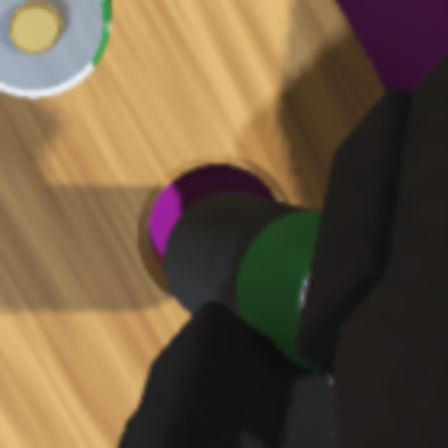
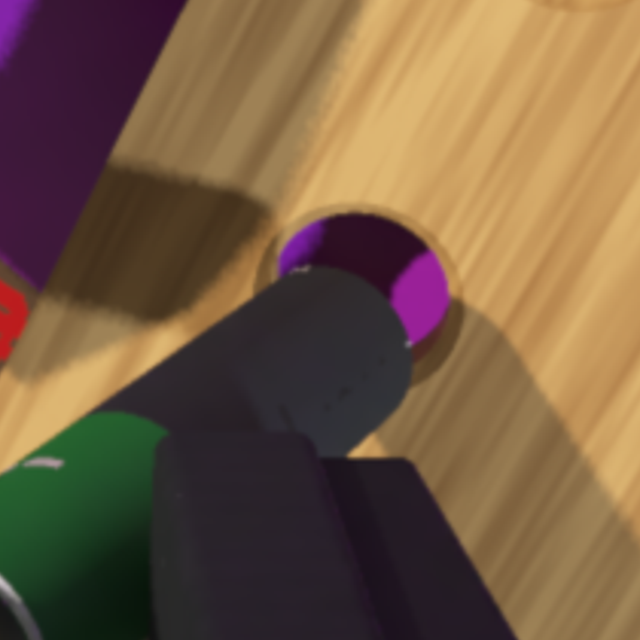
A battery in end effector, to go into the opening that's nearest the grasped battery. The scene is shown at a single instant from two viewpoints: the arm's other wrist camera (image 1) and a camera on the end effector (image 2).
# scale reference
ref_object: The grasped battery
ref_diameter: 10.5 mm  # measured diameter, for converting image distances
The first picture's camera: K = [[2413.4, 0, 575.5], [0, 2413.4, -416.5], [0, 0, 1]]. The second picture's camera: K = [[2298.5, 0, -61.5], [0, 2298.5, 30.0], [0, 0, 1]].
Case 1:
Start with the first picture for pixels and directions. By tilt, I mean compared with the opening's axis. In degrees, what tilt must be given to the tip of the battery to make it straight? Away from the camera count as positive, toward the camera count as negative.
-11.8°
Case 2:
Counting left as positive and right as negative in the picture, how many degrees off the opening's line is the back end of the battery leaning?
-12.3°
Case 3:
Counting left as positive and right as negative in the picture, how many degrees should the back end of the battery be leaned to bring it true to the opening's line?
12.3°
